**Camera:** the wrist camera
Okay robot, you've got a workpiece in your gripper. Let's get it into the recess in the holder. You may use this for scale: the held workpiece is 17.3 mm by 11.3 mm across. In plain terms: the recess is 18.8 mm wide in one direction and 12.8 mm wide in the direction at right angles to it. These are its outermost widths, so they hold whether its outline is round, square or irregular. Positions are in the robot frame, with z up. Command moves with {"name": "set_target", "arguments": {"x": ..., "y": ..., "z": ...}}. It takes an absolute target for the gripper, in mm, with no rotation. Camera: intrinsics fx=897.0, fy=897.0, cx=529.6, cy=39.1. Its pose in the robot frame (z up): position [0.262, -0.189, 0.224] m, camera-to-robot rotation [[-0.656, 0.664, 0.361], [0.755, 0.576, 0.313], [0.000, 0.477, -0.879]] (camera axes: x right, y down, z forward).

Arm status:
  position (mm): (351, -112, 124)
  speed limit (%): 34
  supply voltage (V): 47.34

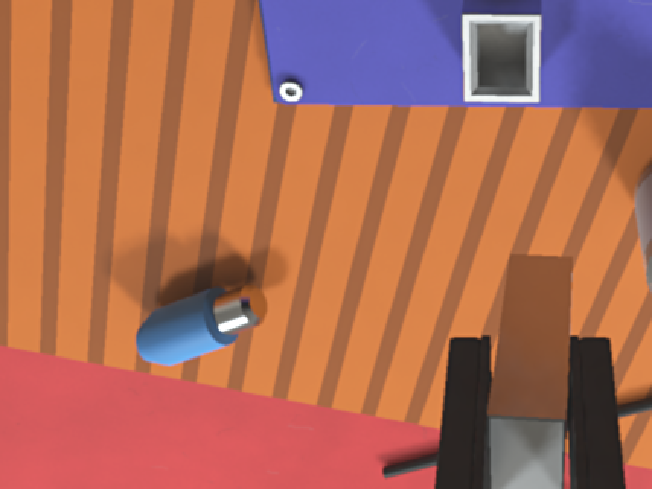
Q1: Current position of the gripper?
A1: (351, -112, 124)
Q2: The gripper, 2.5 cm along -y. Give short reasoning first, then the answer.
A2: Now at (351, -112, 124)
Move by (0, -25, 0)
x: 351 + 0 = 351
y: -112 - 25 = -137
z: 124 + 0 = 124
Answer: {"name": "set_target", "arguments": {"x": 351, "y": -137, "z": 124}}
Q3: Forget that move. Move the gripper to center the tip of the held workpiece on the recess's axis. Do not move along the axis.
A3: {"name": "set_target", "arguments": {"x": 354, "y": -122, "z": 124}}
